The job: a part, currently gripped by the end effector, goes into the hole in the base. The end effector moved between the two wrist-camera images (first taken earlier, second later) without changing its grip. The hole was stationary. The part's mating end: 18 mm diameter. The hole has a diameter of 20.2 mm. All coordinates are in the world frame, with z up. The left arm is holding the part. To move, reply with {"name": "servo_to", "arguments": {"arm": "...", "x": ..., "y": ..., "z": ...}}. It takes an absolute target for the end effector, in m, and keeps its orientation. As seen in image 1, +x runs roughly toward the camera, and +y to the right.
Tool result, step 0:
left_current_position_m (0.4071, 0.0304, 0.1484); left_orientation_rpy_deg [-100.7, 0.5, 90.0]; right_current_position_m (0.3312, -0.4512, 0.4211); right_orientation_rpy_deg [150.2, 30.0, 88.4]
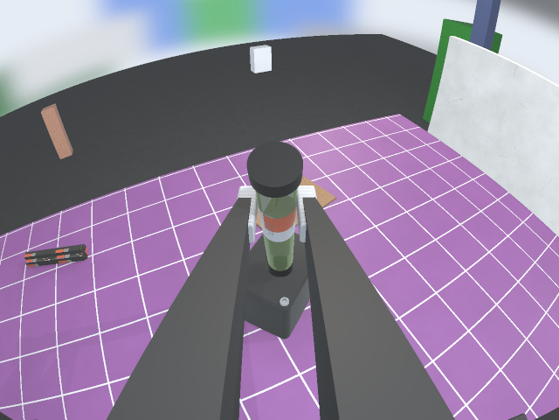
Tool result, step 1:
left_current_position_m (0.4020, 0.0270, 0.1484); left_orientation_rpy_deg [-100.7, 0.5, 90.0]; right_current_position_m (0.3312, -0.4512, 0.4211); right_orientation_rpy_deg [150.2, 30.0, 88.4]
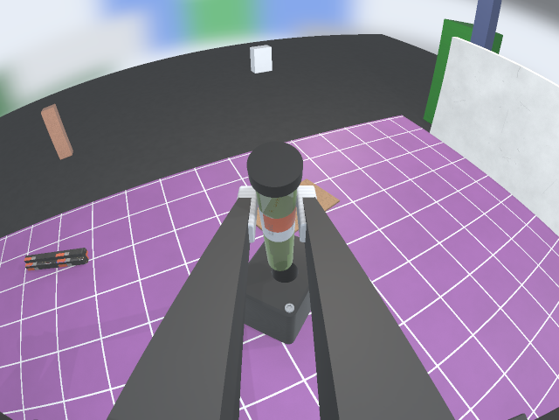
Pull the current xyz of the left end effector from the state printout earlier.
(0.4020, 0.0270, 0.1484)
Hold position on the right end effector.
{"name": "servo_to", "arguments": {"arm": "right", "x": 0.3312, "y": -0.4512, "z": 0.4211}}
